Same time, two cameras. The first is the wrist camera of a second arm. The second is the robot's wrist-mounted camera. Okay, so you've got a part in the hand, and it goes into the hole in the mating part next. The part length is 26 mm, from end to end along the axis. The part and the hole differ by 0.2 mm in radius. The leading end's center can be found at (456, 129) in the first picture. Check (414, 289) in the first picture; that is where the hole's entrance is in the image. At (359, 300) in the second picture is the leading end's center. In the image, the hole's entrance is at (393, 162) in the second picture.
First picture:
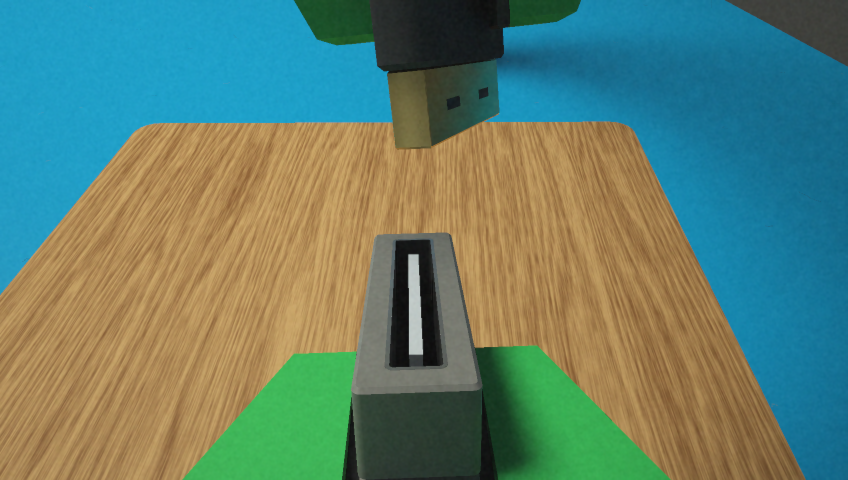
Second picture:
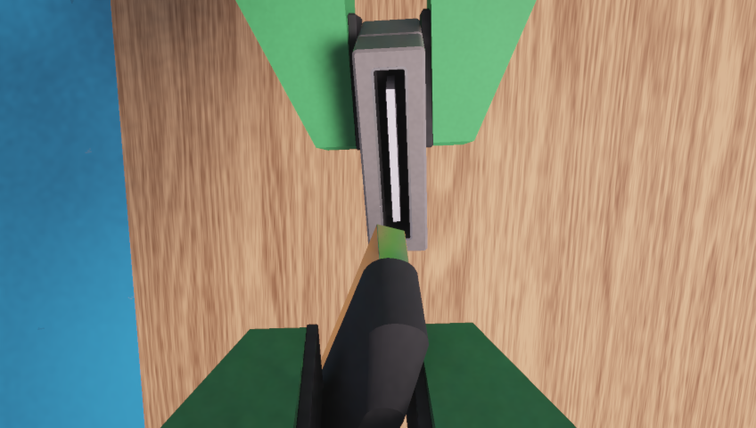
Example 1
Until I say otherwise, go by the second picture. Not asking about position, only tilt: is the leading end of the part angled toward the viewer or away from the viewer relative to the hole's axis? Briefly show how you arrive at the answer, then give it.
Leading end at (359, 300)
20 mm back along its center line: (361, 411)
If it were straight, that would be at (347, 405)
The difference has a component of 5.5 px away from the viewer
At about 5.17 px/mm, that's 5.5 / 5.17 = 1.1 mm
Its back end leans asin(1.1 / 20) = 3° that way, so its leading end points toward the viewer
Answer: toward
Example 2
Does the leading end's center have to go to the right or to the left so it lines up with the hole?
right
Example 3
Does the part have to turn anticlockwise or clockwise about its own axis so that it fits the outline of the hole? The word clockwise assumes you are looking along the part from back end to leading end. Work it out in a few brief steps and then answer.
Across its leading end, its midline runs from (346, 297) to (371, 302)
Matched to the hole, that would run from (345, 301) to (372, 299)
So it's rolled about 22° clockwise
Answer: anticlockwise
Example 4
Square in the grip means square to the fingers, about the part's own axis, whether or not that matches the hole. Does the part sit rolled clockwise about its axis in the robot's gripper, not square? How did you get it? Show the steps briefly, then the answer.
Across its leading end, its midline runs from (346, 297) to (371, 302)
Square in the fingers, that would run from (345, 300) to (372, 299)
So it's rolled about 19° clockwise
Answer: yes
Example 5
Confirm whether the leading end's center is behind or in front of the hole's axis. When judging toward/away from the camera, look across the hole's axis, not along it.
behind
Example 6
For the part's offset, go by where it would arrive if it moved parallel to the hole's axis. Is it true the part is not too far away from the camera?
No
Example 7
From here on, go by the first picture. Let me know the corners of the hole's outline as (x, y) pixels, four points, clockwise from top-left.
(395, 240), (430, 239), (443, 366), (389, 367)
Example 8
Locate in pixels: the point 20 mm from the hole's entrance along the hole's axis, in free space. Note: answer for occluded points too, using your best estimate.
(408, 107)
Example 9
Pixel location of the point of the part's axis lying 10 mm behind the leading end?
(449, 49)
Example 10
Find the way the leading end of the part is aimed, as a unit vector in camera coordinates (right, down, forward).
[0.10, 0.95, 0.30]
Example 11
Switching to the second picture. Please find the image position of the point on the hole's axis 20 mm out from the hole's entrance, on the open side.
(391, 227)
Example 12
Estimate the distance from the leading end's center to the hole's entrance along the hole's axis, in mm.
14.7
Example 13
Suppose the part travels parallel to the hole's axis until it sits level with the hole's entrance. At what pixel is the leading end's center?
(364, 247)
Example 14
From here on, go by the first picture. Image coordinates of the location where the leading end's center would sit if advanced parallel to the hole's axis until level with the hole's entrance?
(456, 234)
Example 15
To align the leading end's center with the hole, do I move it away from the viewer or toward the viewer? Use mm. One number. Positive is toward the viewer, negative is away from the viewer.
17.2
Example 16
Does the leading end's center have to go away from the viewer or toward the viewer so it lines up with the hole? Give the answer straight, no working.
toward
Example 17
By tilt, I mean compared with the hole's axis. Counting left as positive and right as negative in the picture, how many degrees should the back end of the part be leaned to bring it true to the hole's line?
-5°
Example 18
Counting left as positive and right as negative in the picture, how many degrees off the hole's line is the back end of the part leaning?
5°
